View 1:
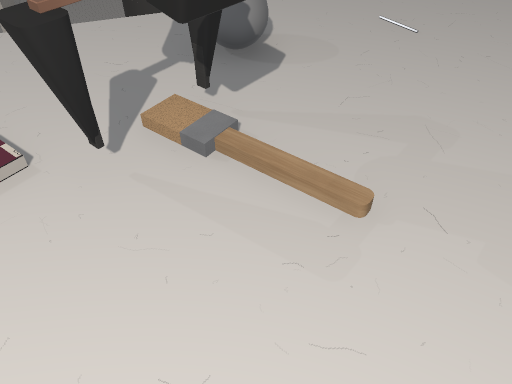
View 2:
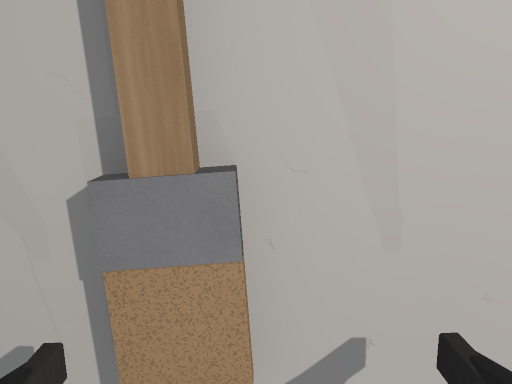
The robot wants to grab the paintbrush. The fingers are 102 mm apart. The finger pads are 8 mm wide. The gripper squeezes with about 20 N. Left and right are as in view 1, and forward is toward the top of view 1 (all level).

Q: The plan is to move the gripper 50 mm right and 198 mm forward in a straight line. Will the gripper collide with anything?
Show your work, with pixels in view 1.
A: Path of the gripper's tip: [155, 112] to [230, 15]
Height above the table: 22 mm to 22 mm
After 86 mm, a finger hits the ball at [231, 14].
Answer: Yes
